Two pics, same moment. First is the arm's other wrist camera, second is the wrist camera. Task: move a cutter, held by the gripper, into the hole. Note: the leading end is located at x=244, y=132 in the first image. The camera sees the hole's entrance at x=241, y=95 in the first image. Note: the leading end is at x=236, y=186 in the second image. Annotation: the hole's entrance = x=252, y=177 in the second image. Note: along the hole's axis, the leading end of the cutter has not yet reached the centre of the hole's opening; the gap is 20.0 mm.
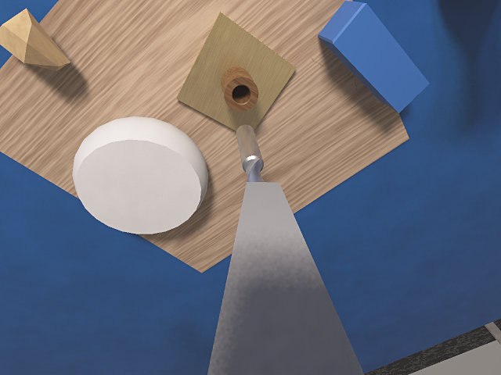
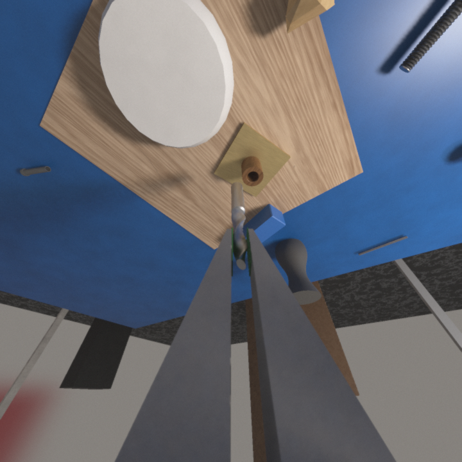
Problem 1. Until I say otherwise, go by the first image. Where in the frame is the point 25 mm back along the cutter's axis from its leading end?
x=249, y=150

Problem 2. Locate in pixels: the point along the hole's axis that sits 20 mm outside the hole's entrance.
x=246, y=105

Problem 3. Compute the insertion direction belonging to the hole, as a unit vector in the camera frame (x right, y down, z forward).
[-0.17, -0.59, 0.79]

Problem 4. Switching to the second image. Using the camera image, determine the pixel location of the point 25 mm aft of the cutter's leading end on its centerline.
x=237, y=200

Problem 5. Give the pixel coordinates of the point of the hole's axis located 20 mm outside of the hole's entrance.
x=254, y=187

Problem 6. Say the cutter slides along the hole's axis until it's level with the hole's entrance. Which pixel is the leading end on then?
x=236, y=176

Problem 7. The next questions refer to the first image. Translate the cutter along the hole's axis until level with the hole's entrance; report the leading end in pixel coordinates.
x=240, y=120

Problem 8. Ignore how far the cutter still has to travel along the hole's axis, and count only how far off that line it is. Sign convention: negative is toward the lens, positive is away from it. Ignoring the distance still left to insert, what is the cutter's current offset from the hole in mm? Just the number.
17

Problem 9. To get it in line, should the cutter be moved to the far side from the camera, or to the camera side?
To the camera side, 17 mm.

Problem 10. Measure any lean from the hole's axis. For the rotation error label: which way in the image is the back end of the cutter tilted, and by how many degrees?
Left, 2°

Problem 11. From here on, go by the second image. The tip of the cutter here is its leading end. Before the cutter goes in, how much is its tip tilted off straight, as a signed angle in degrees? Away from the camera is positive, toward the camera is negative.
+2°
